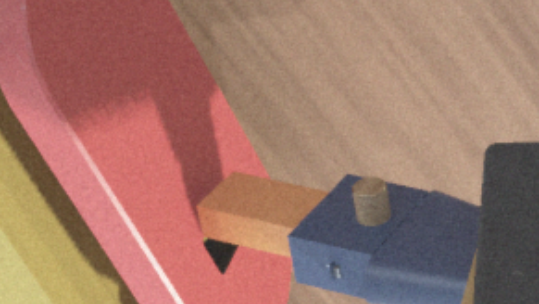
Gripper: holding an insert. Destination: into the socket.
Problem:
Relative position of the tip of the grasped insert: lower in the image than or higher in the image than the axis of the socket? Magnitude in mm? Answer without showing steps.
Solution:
Higher, 4 mm
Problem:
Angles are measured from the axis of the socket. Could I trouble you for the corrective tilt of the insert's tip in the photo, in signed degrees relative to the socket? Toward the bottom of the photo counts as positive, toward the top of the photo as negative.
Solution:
+17°
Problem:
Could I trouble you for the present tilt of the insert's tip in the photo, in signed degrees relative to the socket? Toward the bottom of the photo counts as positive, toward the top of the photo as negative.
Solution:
-17°
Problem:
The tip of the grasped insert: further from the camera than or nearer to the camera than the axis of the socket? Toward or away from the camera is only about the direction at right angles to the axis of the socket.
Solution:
Nearer
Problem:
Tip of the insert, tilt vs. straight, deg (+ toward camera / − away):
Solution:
-3°
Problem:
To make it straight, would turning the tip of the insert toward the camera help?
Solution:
Yes
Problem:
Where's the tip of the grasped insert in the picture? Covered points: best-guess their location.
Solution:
[217, 203]
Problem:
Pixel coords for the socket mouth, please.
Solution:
[225, 233]
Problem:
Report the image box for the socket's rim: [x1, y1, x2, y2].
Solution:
[202, 191, 247, 275]
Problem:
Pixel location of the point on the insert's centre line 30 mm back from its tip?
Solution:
[446, 255]
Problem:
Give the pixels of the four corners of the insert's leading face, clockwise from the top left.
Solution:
[195, 205], [233, 170], [239, 201], [202, 236]
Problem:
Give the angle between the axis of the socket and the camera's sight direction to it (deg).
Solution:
58°
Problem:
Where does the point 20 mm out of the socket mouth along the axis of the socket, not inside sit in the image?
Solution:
[377, 214]
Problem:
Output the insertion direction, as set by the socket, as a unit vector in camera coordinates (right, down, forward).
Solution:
[-0.93, 0.14, 0.35]
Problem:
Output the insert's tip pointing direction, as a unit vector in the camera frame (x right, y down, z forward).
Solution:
[-0.90, -0.16, 0.39]
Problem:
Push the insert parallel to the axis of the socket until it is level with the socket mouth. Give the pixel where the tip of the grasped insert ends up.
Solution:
[208, 204]
